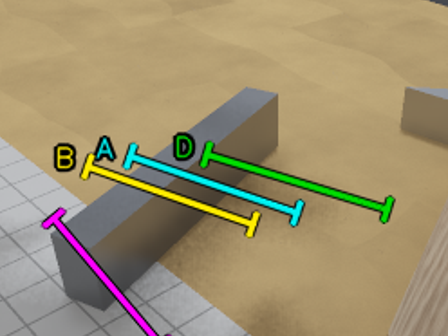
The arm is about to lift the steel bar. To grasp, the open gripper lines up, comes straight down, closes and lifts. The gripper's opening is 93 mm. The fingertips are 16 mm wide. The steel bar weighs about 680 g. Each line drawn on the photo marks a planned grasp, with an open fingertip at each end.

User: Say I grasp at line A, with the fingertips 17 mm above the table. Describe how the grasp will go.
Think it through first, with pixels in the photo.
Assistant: Open fingertips: [130, 156] and [296, 213]
Way in: clear.
The fingers overlap it by 14 mm from their tips.
Width at the pads: 18 mm
Once gripped, the pads press on it head-on.
Weight: about 680 g
Center of mass: [186, 181], 2 mm horizontally from the middle of where it's gripped
The pads can hold that.
Answer: It's held firmly, and lifts cleanly.
